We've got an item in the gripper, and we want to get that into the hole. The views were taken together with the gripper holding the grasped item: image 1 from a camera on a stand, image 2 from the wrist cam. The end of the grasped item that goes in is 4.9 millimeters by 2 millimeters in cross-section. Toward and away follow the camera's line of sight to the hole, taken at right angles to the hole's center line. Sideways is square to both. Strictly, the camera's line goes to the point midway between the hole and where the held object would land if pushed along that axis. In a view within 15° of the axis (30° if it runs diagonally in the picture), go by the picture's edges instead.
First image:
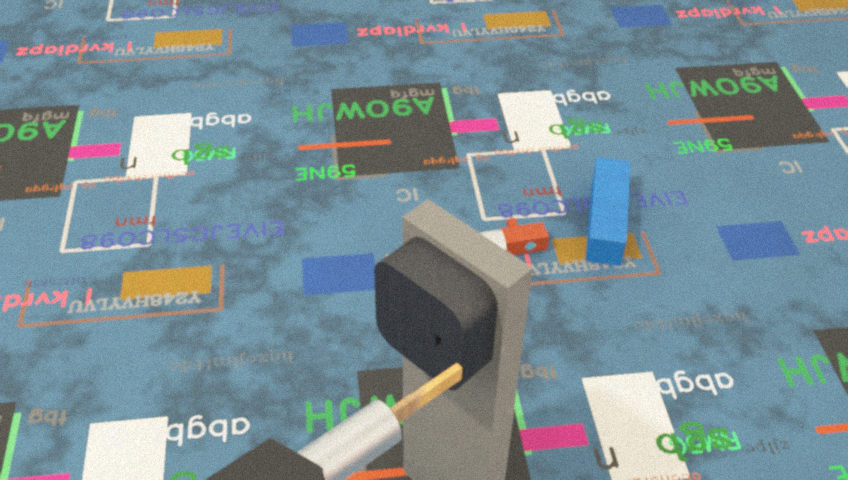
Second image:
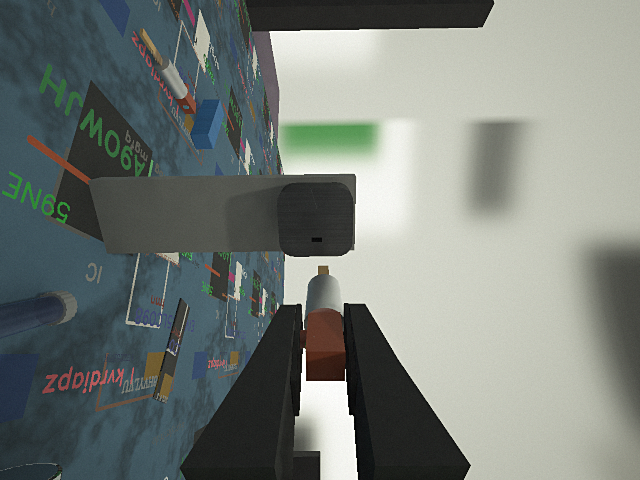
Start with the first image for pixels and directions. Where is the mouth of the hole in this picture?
[438, 342]

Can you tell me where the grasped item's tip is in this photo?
[459, 370]

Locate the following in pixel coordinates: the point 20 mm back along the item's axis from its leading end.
[401, 411]

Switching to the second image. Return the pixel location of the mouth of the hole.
[316, 239]

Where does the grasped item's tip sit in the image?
[323, 267]

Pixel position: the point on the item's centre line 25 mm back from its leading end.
[323, 288]

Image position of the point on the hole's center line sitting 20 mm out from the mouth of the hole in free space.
[316, 256]

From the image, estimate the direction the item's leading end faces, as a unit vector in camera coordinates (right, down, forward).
[0.00, -0.25, 0.97]

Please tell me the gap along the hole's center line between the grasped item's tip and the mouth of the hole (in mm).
5

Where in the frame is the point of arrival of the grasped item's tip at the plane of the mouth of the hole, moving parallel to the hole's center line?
[323, 263]

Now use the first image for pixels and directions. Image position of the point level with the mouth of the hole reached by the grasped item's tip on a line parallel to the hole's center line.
[472, 360]

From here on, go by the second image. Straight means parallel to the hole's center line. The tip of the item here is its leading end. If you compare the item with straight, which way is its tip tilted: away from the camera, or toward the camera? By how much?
Away from the camera, 6 degrees

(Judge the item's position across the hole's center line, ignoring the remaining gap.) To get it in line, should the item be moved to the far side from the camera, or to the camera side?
To the camera side, 12 mm.

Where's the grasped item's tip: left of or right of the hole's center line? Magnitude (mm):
3 mm right

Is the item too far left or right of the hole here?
right

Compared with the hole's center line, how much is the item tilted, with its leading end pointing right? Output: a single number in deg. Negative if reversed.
0
